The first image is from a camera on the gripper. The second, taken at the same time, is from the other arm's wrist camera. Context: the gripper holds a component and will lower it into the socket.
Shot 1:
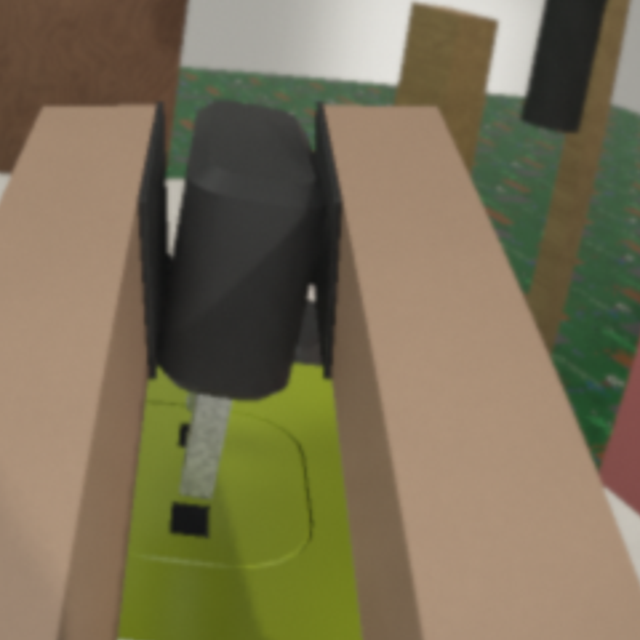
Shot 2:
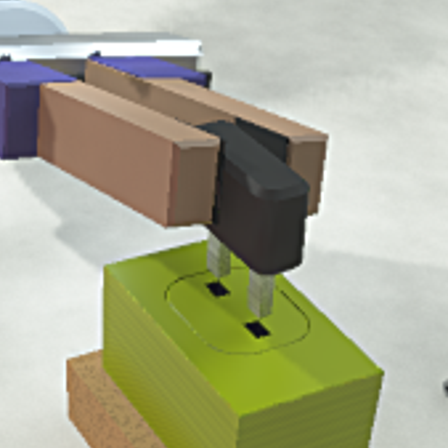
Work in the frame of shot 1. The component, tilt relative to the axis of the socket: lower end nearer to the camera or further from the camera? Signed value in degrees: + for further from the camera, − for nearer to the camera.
0

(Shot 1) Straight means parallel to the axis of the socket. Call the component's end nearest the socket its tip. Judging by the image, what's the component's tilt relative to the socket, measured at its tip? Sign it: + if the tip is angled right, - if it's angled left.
-3°

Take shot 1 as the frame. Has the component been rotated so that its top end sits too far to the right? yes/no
yes
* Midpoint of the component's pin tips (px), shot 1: [197, 442]
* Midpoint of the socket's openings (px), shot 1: [192, 475]
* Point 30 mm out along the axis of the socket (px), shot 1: [220, 281]
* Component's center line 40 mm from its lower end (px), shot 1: [251, 168]
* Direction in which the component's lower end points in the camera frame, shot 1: [-0.18, 0.95, 0.24]
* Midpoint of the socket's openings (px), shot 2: [237, 308]
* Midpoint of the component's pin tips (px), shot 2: [238, 291]
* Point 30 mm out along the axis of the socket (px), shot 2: [246, 217]
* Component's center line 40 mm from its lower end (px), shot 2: [245, 167]
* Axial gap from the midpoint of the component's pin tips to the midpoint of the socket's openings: 5.7 mm
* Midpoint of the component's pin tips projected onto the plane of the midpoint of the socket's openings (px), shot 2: [236, 308]
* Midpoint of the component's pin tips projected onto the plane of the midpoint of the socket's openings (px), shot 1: [193, 475]

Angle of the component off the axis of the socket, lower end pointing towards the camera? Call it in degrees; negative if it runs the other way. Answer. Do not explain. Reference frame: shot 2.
-1

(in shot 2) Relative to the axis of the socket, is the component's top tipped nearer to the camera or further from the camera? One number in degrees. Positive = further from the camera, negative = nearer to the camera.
-1

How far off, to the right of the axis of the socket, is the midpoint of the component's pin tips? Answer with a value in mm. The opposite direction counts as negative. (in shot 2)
-0.1
